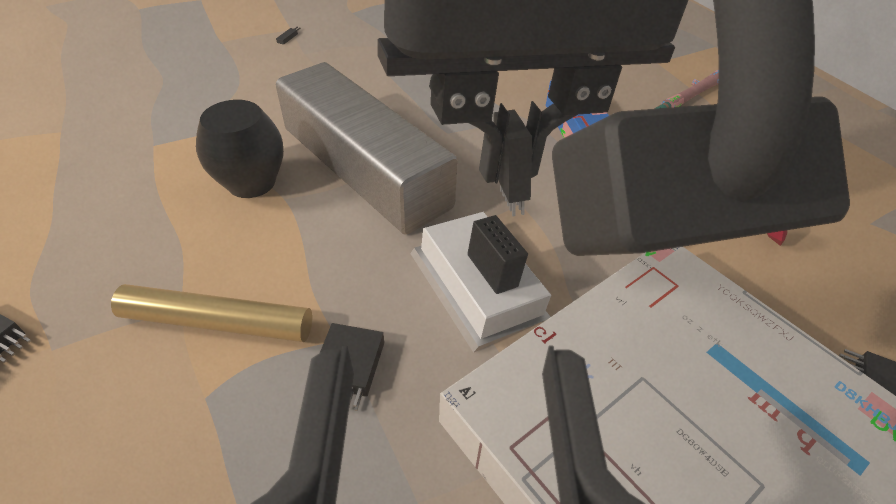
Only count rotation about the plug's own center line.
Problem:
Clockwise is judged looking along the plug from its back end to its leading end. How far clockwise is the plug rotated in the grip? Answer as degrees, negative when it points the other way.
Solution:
8
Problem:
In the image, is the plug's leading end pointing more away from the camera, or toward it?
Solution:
away
